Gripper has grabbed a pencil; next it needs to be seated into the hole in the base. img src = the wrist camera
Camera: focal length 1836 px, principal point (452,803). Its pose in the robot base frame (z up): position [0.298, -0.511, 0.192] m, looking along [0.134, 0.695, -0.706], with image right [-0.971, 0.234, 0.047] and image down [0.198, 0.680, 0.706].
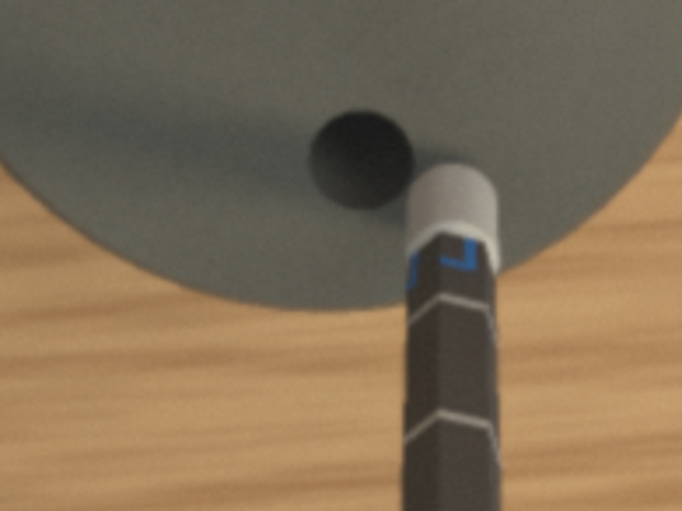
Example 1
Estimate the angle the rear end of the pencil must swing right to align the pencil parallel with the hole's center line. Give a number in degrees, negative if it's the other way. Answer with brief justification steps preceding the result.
Leading end at (452,198)
30 mm back along its center line: (451,428)
If it were straight, that would be at (471,398)
The difference has a component of 21.2 px left
At about 13.98 px/mm, that's 21.2 / 13.98 = 1.5 mm
Its rear end leans asin(1.5 / 30) = 3° that way, so its leading end points right
Answer: +3
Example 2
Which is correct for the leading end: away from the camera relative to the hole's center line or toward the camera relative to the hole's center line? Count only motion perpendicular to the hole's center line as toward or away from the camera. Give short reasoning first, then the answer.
Leading end at (452,198), hole at (361,161)
Gap along the axis ≈ 0.4 mm
Pushed straight in, it lands at (451,195)
Its miss has a component of 40.2 px away from the camera
Scale that way ≈ 11.56 px/mm
Offset = 40.2 / 11.56 = 3.5 mm
Answer: away
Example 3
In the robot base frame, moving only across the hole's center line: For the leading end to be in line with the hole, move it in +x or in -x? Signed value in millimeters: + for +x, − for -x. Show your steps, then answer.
Move right ≈ -7.2 mm, along [-0.98, 0.19, 0.00]
Move away from the camera ≈ -3.5 mm, along [0.19, 0.98, 0.00]
x: -7.2 × -0.98 + -3.5 × 0.19 = 6.4 mm
Answer: +6.4
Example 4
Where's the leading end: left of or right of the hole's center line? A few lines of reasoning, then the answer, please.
Leading end at (452,198), hole at (361,161)
Gap along the axis ≈ 0.4 mm
Pushed straight in, it lands at (451,195)
Its miss has a component of 88.0 px right
Scale that way ≈ 12.19 px/mm
Offset = 88.0 / 12.19 = 7.2 mm
Answer: right
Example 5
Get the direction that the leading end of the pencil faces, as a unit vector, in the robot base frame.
[-0.07, -0.07, -1.00]
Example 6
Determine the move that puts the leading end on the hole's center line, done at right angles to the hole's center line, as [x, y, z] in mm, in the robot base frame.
[6.4, -4.8, 0.0]
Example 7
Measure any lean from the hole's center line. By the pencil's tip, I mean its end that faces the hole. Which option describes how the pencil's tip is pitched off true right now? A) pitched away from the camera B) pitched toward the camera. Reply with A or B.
B
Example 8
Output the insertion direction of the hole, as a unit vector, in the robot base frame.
[0.00, 0.00, -1.00]
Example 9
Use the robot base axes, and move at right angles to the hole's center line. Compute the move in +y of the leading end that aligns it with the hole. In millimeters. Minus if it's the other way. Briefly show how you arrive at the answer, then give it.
Move right ≈ -7.2 mm, along [-0.98, 0.19, 0.00]
Move away from the camera ≈ -3.5 mm, along [0.19, 0.98, 0.00]
y: -7.2 × 0.19 + -3.5 × 0.98 = -4.8 mm
Answer: -4.8
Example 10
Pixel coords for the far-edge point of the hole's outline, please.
(365,210)
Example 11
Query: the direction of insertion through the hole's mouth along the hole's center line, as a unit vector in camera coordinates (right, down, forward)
[-0.05, -0.71, 0.71]
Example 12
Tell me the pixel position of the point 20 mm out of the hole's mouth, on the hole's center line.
(364,285)
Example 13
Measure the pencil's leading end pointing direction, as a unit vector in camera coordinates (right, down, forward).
[0.00, -0.76, 0.64]
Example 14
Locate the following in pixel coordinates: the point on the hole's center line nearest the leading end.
(361,163)
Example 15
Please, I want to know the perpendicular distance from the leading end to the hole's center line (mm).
8.0
